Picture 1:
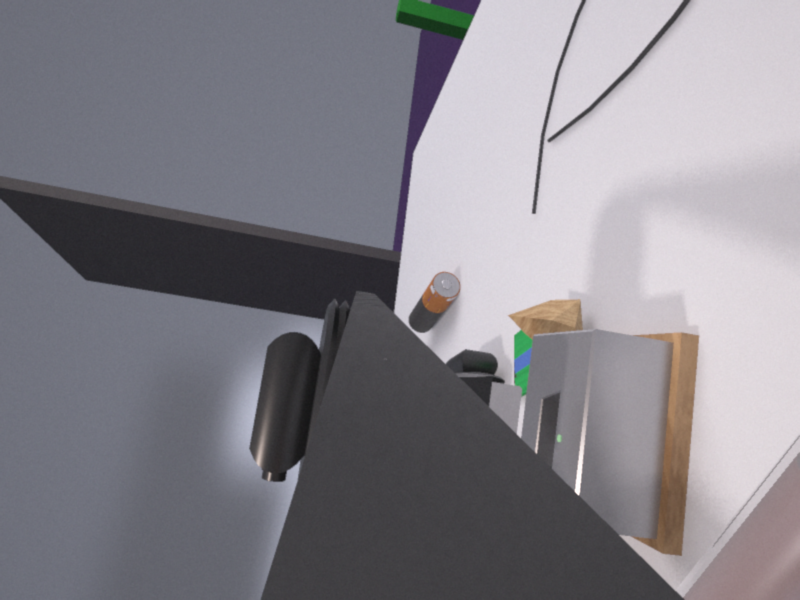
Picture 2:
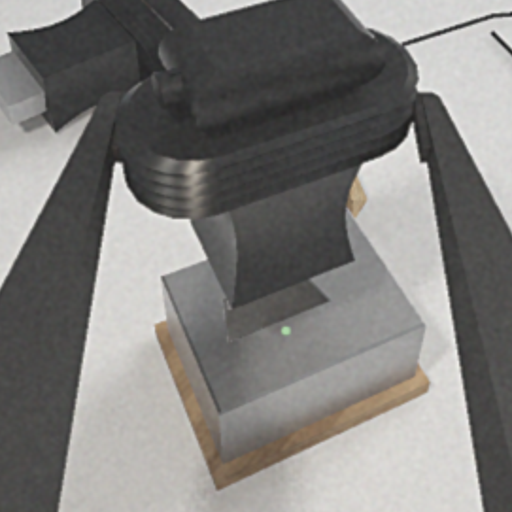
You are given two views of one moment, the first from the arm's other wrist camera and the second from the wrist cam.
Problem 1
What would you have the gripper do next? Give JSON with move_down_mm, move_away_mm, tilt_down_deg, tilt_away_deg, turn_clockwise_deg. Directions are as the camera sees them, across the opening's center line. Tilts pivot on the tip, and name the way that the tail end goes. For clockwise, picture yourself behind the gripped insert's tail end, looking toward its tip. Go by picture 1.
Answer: {"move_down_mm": 0.0, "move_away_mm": 0.1, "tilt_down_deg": 0, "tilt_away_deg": 0, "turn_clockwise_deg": 0}
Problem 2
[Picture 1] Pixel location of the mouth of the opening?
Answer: (546, 434)
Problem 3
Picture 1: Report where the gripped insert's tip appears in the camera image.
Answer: (510, 429)
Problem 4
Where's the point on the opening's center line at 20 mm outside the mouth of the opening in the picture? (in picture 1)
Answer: (482, 425)
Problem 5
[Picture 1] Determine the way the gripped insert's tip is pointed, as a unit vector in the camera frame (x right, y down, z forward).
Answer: [0.97, 0.17, 0.17]
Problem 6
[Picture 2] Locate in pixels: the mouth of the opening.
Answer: (270, 301)
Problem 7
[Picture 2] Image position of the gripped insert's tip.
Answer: (270, 273)
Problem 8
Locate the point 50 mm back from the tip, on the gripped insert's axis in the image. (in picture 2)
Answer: (271, 116)
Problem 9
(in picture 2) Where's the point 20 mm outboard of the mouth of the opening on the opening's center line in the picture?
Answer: (270, 249)
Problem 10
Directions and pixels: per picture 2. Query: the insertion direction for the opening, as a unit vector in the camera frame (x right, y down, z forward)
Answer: [-0.01, 0.76, 0.65]
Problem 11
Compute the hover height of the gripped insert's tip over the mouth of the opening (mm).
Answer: 11.4 mm
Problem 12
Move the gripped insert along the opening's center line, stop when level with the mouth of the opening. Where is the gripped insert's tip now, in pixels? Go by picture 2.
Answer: (270, 301)
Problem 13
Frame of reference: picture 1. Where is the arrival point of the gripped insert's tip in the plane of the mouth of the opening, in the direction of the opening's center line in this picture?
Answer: (546, 434)
